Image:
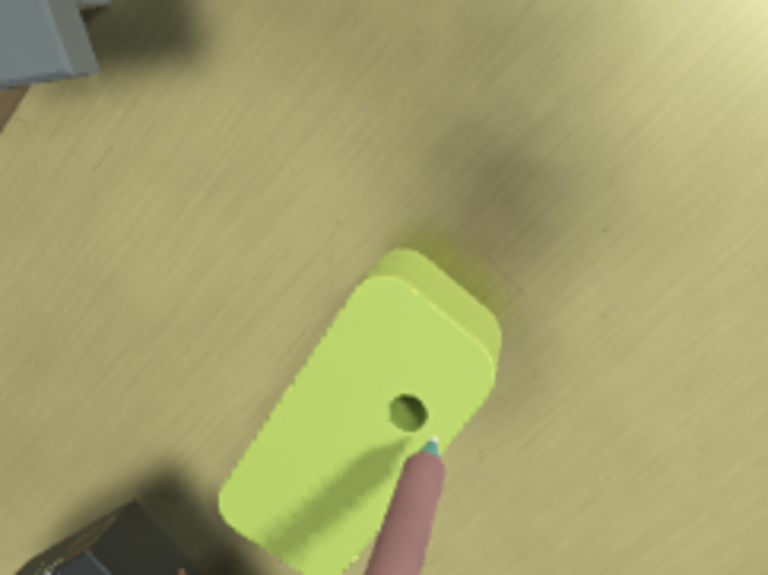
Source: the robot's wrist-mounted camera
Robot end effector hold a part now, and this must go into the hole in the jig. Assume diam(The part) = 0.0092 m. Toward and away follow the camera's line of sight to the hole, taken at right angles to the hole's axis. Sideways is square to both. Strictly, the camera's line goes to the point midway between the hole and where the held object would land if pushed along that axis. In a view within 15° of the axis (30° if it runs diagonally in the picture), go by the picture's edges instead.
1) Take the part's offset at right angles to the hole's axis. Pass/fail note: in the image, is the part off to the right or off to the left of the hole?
Off to the right

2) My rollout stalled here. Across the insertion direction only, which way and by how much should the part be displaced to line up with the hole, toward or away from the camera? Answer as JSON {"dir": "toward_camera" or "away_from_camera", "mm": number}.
{"dir": "away_from_camera", "mm": 5.1}

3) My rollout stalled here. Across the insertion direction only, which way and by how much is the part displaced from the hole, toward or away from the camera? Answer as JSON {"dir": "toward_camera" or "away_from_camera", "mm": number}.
{"dir": "toward_camera", "mm": 5.1}

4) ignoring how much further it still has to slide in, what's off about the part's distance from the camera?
it's too close
